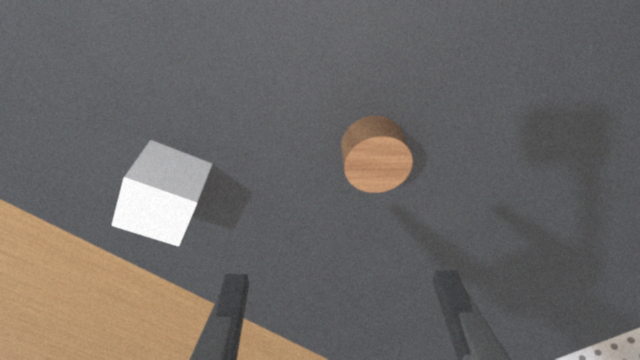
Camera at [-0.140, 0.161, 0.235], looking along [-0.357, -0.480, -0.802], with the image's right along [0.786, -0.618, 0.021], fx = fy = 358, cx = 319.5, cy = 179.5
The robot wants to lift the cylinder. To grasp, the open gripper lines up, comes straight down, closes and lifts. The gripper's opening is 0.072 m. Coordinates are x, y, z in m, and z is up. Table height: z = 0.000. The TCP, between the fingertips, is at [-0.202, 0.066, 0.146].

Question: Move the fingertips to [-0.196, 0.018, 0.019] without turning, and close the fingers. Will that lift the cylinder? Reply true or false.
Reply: true

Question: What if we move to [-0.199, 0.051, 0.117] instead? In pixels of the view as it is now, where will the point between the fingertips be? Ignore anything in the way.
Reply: [361, 238]

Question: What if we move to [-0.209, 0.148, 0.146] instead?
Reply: [153, 145]

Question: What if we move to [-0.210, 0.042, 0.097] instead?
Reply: [349, 229]

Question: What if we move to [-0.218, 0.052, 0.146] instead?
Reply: [330, 309]
